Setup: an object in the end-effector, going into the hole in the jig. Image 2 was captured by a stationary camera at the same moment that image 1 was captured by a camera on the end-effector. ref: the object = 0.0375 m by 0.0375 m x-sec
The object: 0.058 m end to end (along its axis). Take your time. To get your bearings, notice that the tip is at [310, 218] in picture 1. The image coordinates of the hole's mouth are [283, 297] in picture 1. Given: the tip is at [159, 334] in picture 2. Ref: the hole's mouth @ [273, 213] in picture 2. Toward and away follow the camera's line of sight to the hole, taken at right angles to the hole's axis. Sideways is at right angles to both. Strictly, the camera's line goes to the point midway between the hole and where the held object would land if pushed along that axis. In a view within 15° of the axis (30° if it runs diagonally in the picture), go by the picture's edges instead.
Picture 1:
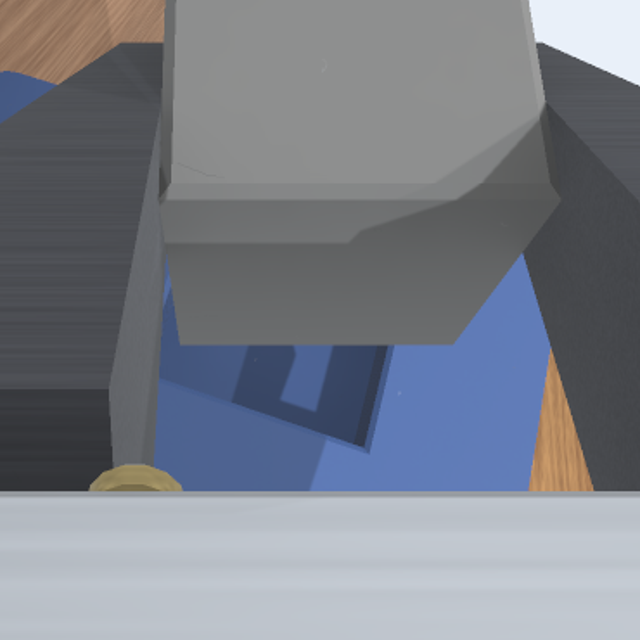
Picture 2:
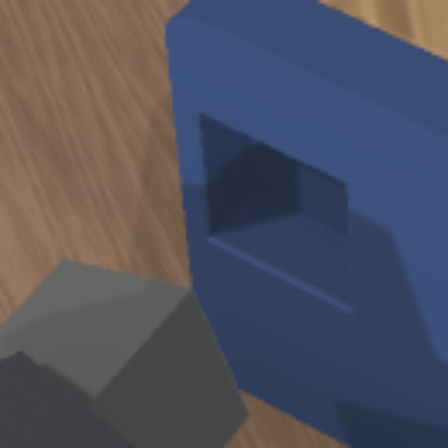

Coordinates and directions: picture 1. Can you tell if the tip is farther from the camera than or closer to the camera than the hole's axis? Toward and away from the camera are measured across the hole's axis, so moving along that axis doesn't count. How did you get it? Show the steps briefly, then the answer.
Picture 1: tip at [310, 218], hole at [283, 297]
Picture 2: tip at [159, 334], hole at [273, 213]
Let g be the gap along the axis, d the offset away from picture 1's camera, and s the offset to the right in picture 1
s ≈ 0.1 mm
In picture 1 it looks 12.1 mm out along the axis: 0.3 g + 0.95 d = 12.1
In picture 2 it looks 36.1 mm out along the axis: 0.84 g + 0.27 d - 0.47 s = 36.1
Solving: g = 43.3 mm, d = -0.9 mm
Final answer: closer

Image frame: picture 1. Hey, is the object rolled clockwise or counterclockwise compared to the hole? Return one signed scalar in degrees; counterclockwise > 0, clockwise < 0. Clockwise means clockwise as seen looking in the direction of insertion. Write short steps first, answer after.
Across its tip, its midline runs from [191, 218] to [429, 218]
Matched to the hole, that would run from [197, 183] to [427, 253]
So it's rolled about 18° counterclockwise
Final answer: 18

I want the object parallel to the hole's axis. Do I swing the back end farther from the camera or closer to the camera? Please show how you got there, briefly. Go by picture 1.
If it were straight, the object would be seen about 22° from end-on
It's seen about 20° from end-on
Its back end leans 22 - 20 = 2° closer to the camera, so its tip points farther from the camera
Final answer: farther

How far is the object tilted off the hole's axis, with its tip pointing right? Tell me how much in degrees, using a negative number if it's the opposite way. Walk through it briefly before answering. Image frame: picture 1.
Tip at [310, 218]
50 mm back along its center line: [342, 57]
If it were straight, that would be at [364, 51]
The difference has a component of 19.4 px left
At about 9.38 px/mm, that's 19.4 / 9.38 = 2.1 mm
Its back end leans asin(2.1 / 50) = 2° that way, so its tip points right
Final answer: 2
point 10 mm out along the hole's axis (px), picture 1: [289, 280]
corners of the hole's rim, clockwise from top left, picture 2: [196, 113], [344, 185], [349, 310], [208, 238]
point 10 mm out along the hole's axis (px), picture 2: [247, 239]
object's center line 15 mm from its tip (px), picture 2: [119, 380]
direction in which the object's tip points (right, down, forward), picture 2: [0.54, -0.68, 0.50]
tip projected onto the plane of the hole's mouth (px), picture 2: [277, 214]
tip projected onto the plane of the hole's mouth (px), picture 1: [282, 303]

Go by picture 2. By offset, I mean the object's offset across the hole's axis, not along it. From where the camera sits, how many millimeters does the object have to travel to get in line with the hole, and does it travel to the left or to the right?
0.9 mm, to the left

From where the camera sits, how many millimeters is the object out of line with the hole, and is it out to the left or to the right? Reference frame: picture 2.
0.9 mm, to the right
